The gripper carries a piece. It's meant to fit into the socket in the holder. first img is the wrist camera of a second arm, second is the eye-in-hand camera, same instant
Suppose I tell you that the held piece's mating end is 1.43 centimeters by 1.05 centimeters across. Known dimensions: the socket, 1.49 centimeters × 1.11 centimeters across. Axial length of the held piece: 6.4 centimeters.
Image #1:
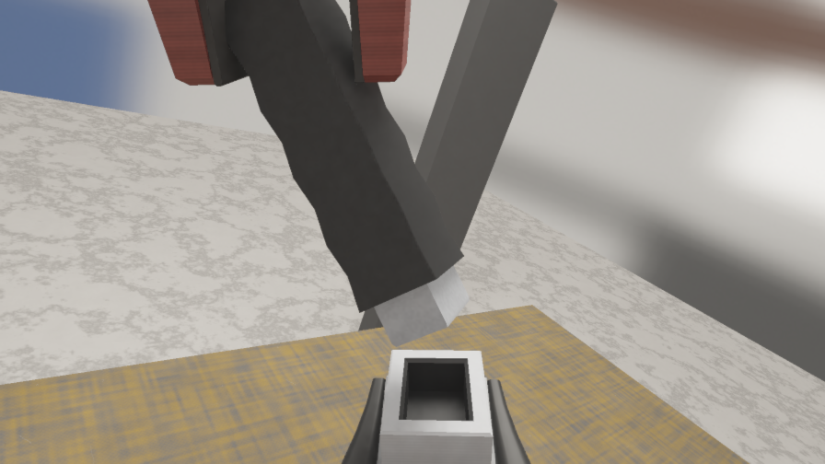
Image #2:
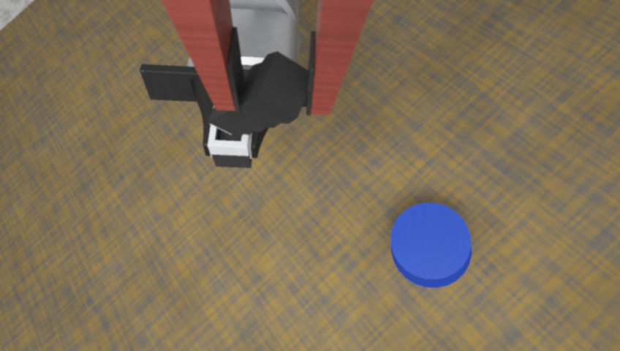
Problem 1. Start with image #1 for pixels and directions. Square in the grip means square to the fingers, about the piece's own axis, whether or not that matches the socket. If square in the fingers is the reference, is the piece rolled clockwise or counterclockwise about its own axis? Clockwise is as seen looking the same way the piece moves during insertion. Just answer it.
Clockwise
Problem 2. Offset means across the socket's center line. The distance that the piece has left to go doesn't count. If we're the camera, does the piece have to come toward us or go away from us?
toward us
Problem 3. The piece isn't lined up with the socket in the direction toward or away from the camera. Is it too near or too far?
Too far
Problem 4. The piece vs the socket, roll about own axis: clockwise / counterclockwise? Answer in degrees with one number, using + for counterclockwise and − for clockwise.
-15
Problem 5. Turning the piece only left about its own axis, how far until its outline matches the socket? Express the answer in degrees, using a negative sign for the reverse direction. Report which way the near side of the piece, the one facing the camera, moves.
-15
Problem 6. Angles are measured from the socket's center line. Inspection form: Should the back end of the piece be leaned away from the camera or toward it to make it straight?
The back end should be leaned 22° toward the camera.
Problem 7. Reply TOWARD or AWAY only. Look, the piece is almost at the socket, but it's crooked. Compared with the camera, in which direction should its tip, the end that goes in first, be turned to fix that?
AWAY
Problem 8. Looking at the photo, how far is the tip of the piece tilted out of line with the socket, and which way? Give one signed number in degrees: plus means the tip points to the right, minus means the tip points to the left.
26°
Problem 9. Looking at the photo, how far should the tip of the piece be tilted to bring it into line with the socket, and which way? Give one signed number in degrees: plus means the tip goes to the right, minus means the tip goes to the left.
-26°
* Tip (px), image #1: [434, 322]
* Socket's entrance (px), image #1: [436, 386]
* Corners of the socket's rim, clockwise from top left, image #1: [407, 359], [464, 360], [469, 417], [402, 416]
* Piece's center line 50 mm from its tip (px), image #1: [308, 66]
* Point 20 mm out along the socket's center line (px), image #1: [435, 290]
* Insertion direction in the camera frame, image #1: [0.02, 0.92, 0.39]
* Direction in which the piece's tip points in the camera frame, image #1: [0.44, 0.90, -0.01]
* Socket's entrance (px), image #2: [229, 125]
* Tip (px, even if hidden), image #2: [226, 115]
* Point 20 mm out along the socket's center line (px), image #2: [223, 101]
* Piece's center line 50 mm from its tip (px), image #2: [269, 93]
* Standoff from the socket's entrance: 12 mm
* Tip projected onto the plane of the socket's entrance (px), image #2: [229, 129]
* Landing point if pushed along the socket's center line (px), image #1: [434, 379]
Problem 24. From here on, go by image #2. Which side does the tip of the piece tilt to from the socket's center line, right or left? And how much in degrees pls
Left, 18 deg
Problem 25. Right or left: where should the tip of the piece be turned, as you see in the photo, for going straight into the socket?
right
